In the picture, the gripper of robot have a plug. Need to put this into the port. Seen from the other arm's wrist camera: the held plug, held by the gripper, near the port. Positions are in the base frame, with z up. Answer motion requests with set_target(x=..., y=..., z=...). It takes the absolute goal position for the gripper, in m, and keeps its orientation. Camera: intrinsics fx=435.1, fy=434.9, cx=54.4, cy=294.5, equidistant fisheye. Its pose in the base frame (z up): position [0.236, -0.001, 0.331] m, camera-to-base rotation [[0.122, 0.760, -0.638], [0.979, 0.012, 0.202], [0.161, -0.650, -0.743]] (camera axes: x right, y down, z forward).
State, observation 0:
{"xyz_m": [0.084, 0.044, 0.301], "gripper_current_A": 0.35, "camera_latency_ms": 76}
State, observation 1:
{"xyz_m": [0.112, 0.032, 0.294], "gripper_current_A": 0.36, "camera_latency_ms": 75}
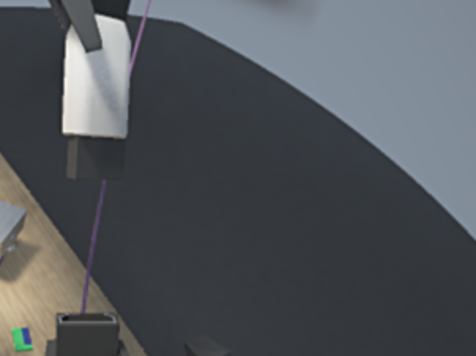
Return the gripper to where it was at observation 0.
set_target(x=0.084, y=0.044, z=0.301)
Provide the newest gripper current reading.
0.36 A
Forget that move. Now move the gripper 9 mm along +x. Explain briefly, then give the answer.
Now at [0.112, 0.032, 0.294]
Move by [0.009, 0.000, 0.000]
x: 0.112 + 0.009 = 0.121
y: 0.032 + 0.000 = 0.032
z: 0.294 + 0.000 = 0.294
Answer: set_target(x=0.121, y=0.032, z=0.294)
